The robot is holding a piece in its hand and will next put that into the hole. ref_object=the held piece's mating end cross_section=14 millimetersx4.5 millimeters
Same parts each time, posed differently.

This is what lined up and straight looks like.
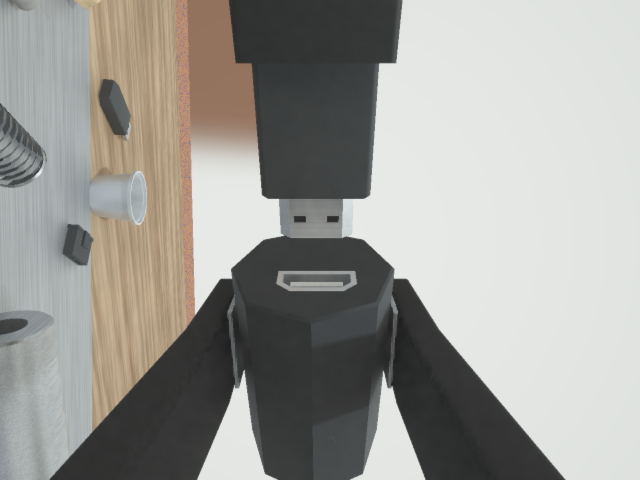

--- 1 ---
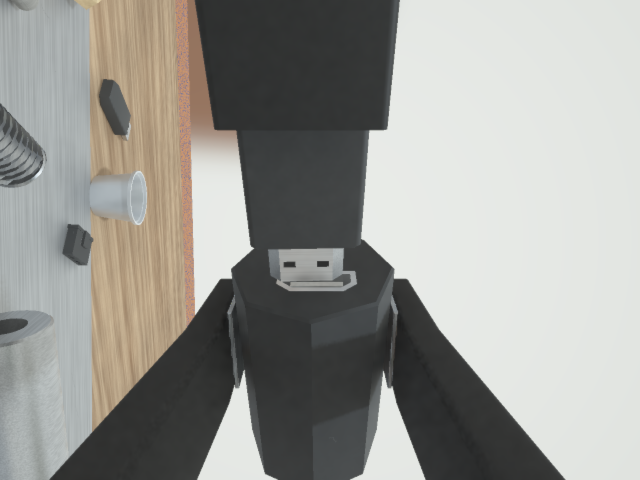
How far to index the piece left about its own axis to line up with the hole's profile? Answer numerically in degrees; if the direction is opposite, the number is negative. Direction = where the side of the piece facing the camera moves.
2
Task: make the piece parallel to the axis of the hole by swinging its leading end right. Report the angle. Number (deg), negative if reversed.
0

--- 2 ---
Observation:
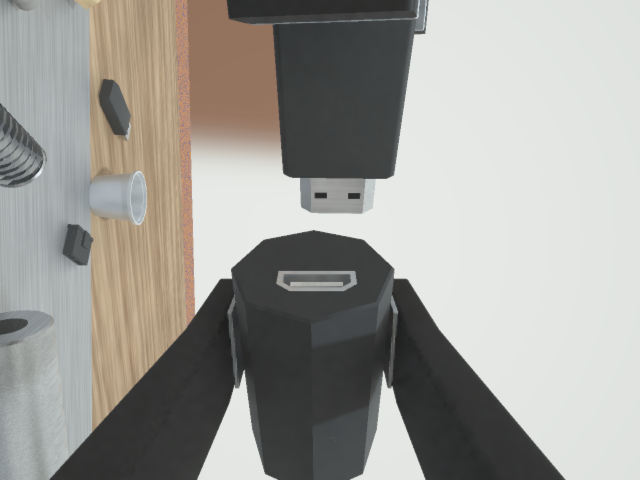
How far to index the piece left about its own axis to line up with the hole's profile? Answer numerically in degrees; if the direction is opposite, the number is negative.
-1
